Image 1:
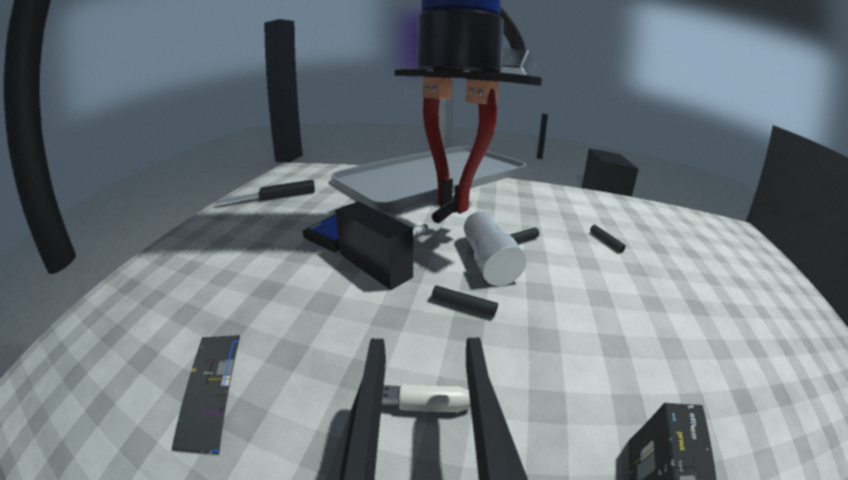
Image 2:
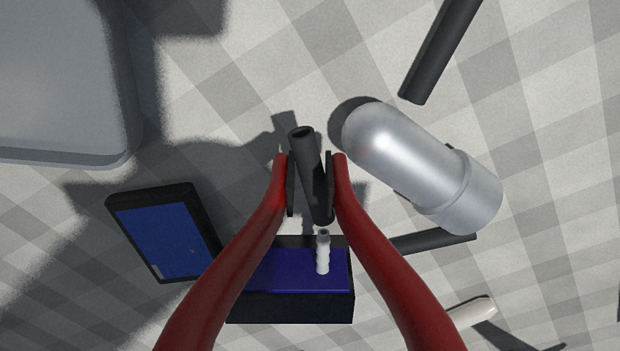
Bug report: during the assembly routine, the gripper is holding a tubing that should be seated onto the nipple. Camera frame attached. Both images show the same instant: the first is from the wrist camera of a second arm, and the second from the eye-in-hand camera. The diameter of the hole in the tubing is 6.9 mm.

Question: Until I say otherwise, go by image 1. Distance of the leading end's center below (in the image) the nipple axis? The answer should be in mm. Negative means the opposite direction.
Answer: -3.0
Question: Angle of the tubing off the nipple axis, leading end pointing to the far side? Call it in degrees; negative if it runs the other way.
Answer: -10
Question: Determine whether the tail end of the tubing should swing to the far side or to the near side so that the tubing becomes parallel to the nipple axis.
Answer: near side
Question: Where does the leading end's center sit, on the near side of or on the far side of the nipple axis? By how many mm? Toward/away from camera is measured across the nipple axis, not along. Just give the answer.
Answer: 2.0 mm to the near side
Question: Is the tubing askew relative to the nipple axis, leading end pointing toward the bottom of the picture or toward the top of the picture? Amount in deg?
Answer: 8° down
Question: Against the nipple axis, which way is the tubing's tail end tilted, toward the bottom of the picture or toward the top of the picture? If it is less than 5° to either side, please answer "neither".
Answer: up
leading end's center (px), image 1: (436, 217)
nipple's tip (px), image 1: (426, 226)
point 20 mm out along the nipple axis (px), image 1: (443, 218)
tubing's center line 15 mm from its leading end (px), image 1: (445, 211)
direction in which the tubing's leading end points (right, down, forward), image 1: [-0.53, 0.42, -0.74]
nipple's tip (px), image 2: (323, 232)
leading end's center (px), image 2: (324, 218)
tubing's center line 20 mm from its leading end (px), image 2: (313, 181)
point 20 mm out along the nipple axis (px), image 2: (324, 197)
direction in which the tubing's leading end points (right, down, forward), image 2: [0.22, 0.79, 0.58]
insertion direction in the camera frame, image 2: [0.00, 0.81, 0.59]
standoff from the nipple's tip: 11.3 mm
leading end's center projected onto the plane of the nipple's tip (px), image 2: (323, 238)
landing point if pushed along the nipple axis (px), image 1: (426, 222)
